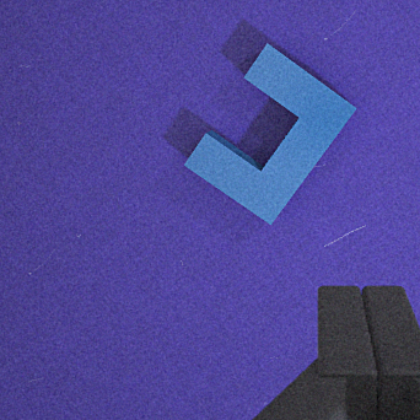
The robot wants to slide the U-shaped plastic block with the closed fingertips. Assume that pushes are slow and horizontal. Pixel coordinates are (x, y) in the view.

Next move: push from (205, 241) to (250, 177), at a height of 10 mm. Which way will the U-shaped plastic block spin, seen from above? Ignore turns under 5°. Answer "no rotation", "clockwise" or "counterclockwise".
no rotation
